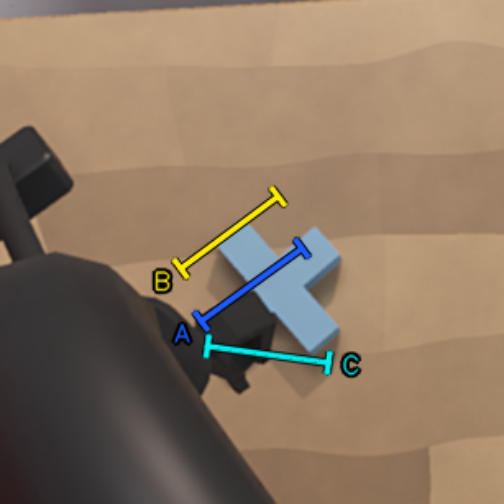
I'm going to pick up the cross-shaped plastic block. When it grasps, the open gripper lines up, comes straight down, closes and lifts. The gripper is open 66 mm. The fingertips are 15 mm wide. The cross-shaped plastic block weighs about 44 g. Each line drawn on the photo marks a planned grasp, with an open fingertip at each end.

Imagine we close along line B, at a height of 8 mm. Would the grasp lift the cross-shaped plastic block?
Yes
